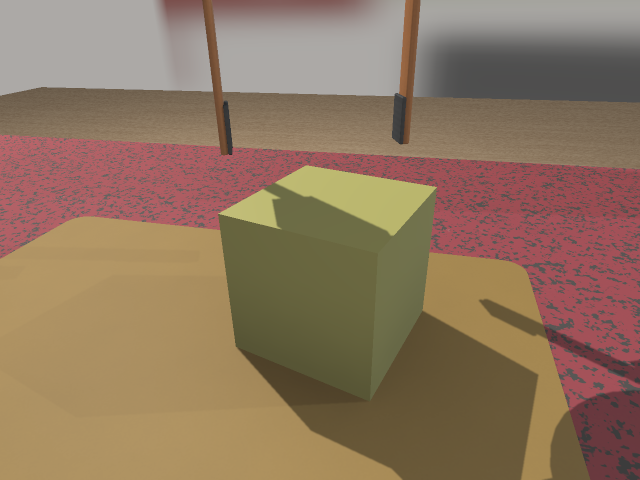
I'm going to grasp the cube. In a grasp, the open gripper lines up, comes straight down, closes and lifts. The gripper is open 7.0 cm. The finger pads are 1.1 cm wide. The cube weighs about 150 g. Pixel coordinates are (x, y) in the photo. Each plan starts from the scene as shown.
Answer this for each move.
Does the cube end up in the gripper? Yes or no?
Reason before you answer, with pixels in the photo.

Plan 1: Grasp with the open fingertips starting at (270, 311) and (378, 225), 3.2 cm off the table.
Way in: clear.
The fingers overlap it by 2.3 cm from their tips.
Width at the pads: 5.5 cm
Once gripped, the pads press on it head-on.
Weight: about 150 g
Center of mass: (334, 268), 0.2 cm horizontally from the middle of where it's gripped
The pads can hold that.
Answer: Yes

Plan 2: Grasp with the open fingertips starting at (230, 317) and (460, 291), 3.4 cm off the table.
Way in: clear.
The fingers overlap it by 2.1 cm from their tips.
They meet a corner or a slope.
That's too steep for friction to hold.
Answer: No

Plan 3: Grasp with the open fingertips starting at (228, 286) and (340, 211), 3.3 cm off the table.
Way in: clear.
The fingers overlap it by 2.2 cm from their tips.
Width at the pads: 5.4 cm
Once gripped, the pads press on it head-on.
Weight: about 150 g
Center of mass: (334, 268), 1.8 cm horizontally from the middle of where it's gripped
The pads can hold that.
Answer: Yes

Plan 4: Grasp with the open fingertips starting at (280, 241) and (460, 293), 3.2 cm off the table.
Way in: a finger hits the cube at (266, 191).
Answer: No

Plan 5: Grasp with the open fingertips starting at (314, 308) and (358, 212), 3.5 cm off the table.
Way in: clear.
The fingers overlap it by 2.0 cm from their tips.
Width at the pads: 5.8 cm
Once gripped, the pads press on it about 15° from head-on.
Weight: about 150 g
Center of mass: (334, 268), 0.2 cm horizontally from the middle of where it's gripped
The pads can hold that.
Answer: Yes

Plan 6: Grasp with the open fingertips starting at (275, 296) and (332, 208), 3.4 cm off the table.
Way in: clear.
The fingers overlap it by 2.1 cm from their tips.
Width at the pads: 5.8 cm
Once gripped, the pads press on it about 15° from head-on.
Weight: about 150 g
Center of mass: (334, 268), 1.1 cm horizontally from the middle of where it's gripped
The pads can hold that.
Answer: Yes
